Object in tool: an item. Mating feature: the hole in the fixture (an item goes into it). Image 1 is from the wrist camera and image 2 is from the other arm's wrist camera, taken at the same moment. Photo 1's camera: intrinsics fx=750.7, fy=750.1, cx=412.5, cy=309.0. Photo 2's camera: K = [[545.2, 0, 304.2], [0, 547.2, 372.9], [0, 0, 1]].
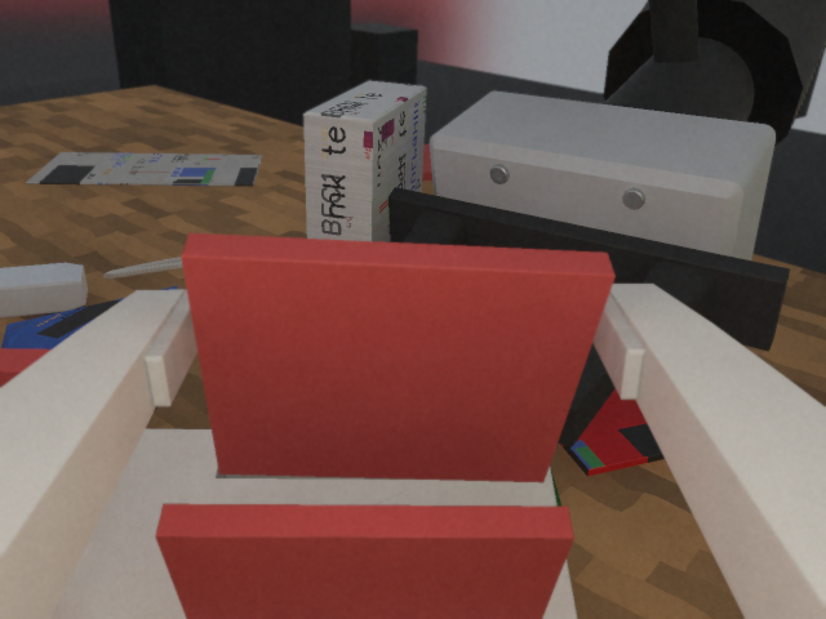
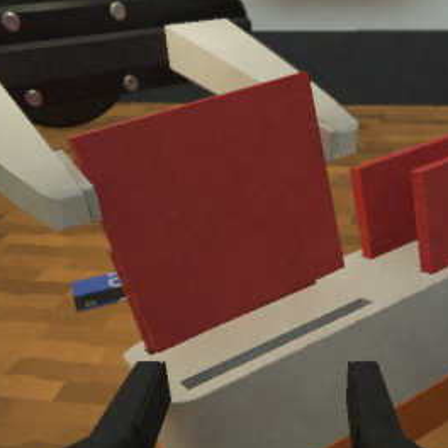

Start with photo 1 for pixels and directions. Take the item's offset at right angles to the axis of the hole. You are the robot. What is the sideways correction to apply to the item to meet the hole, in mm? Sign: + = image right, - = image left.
-2.5 mm
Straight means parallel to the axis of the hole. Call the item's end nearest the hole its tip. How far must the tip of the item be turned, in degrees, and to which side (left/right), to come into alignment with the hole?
2 degrees, right
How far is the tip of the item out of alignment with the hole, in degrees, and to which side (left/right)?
2 degrees, left
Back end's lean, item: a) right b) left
a
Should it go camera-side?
No.
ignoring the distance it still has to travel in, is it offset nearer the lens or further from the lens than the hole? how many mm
nearer the lens, 6.4 mm
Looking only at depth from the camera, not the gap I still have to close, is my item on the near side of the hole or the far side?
It's on the near side.
